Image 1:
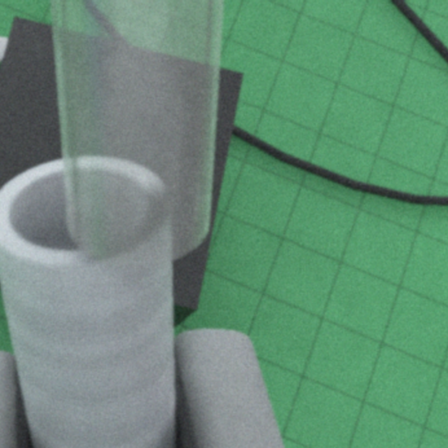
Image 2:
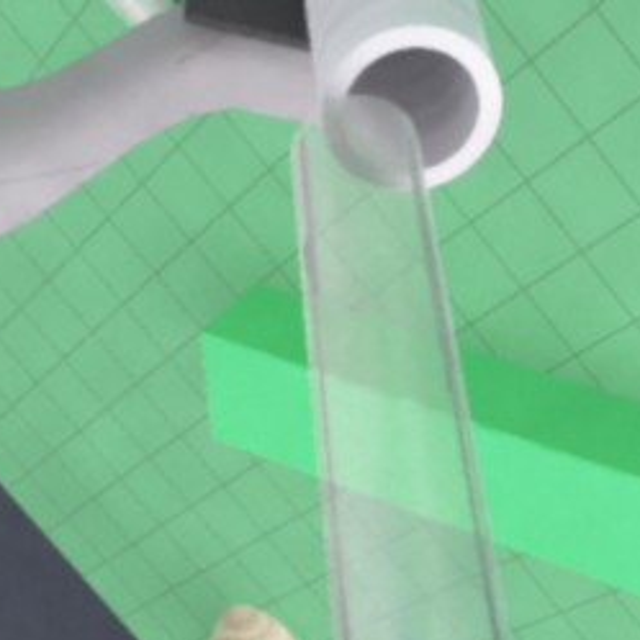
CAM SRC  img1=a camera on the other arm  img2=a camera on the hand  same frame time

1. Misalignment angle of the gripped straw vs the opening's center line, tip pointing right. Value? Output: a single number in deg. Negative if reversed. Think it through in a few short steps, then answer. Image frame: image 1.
Tip at [137, 222]
10 mm back along its center line: [136, 88]
If it were straight, that would be at [130, 89]
The difference has a component of 6.4 px right
At about 16.77 px/mm, that's 6.4 / 16.77 = 0.4 mm
Its rear end leans asin(0.4 / 10) = 2° that way, so its tip points left
Answer: -2
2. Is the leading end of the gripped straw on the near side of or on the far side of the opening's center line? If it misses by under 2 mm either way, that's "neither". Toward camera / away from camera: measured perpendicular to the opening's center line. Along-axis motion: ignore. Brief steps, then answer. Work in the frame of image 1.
Image 1: tip at [137, 222], opening at [77, 206]
Image 2: tip at [354, 152], opening at [411, 111]
Let g be the gap along the axis, d the offset away from image 1's camera, and s the offset to the right in image 1
s ≈ 4.1 mm
In image 1 it looks -1.5 mm out along the axis: 0.81 g + 0.58 d - 0.02 s = -1.5
In image 2 it looks -4.7 mm across the axis (right is positive): 0.85 d - 0.52 s = -4.7
Solving: g = 0.4 mm, d = -3.0 mm
Answer: near side
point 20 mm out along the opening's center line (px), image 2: [444, 268]
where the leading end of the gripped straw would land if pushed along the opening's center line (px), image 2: [354, 150]
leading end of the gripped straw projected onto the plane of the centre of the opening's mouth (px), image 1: [138, 226]
